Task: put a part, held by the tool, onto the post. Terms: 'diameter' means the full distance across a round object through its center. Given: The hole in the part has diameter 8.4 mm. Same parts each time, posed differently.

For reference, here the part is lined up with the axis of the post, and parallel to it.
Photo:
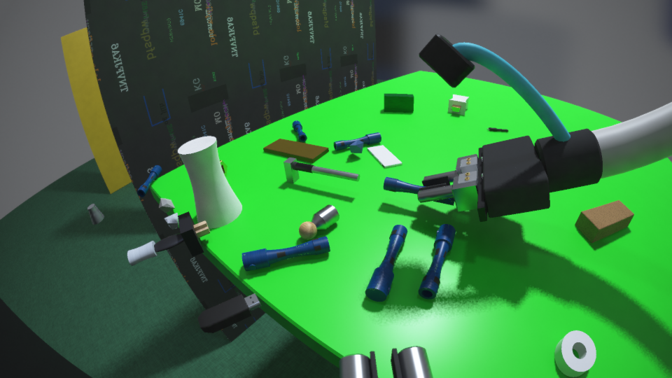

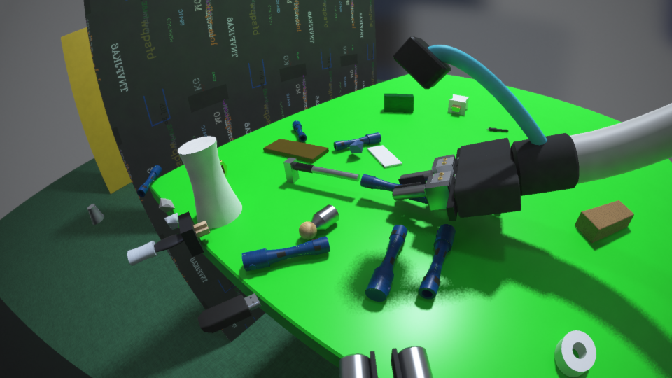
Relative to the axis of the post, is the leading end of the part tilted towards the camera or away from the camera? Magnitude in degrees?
1° towards
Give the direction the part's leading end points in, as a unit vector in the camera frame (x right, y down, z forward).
[-0.90, -0.23, 0.38]
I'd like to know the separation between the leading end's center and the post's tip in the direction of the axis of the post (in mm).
5

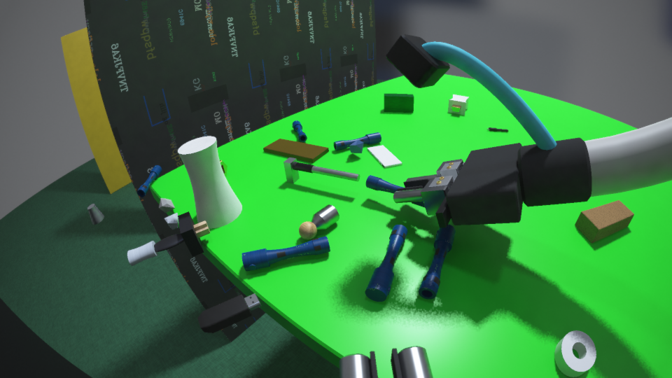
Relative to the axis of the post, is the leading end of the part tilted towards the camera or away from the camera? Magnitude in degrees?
9° away
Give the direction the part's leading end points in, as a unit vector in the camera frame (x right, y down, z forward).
[-0.80, -0.28, 0.53]
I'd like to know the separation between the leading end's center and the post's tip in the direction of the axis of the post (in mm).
12

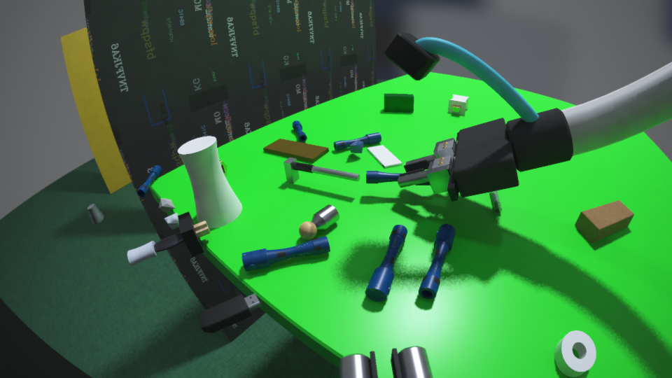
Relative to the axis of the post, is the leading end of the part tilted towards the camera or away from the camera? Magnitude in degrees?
16° towards
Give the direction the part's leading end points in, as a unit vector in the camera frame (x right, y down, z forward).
[-0.99, -0.01, 0.14]
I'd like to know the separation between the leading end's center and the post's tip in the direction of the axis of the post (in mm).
7

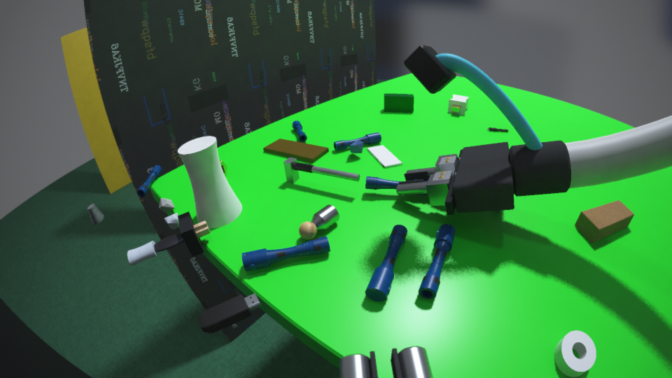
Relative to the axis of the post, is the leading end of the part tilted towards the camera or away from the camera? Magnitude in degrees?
15° towards
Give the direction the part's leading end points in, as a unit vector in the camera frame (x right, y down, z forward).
[-0.98, -0.09, 0.16]
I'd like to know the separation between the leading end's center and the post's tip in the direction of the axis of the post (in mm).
6

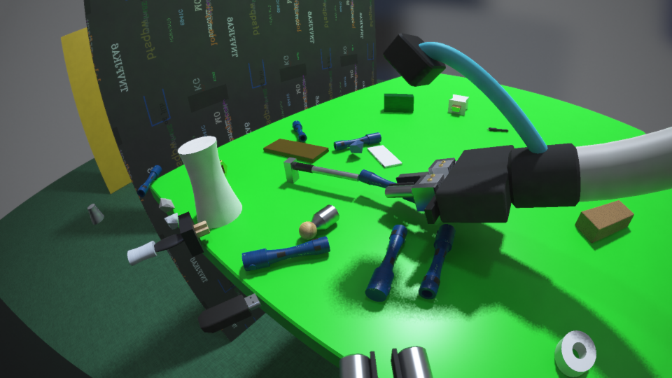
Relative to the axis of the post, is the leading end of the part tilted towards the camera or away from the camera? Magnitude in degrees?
8° away
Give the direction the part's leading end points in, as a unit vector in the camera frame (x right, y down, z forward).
[-0.79, -0.33, 0.51]
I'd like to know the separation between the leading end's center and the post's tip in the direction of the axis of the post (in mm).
2

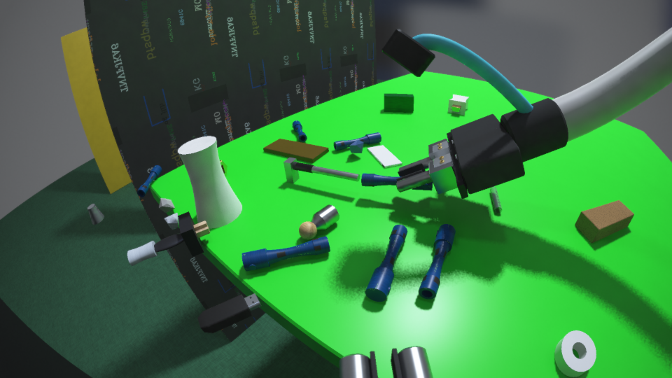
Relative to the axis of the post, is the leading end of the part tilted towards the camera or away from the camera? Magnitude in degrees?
7° towards
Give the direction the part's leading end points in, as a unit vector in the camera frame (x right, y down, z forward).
[-0.95, -0.05, 0.30]
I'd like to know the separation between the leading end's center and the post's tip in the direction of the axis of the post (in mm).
5

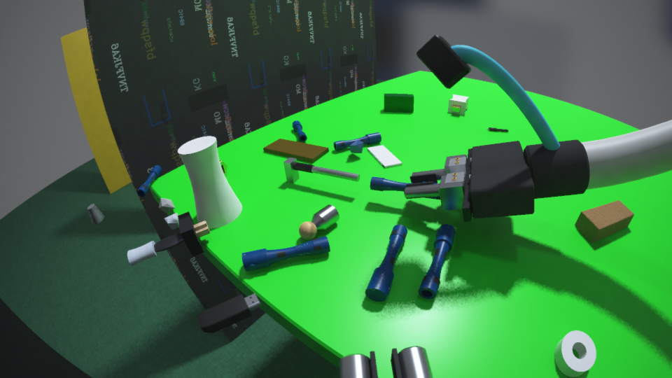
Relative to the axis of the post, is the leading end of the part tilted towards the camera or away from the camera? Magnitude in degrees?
4° towards
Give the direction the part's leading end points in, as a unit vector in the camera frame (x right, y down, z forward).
[-0.93, -0.12, 0.33]
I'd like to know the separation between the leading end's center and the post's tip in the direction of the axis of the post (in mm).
16
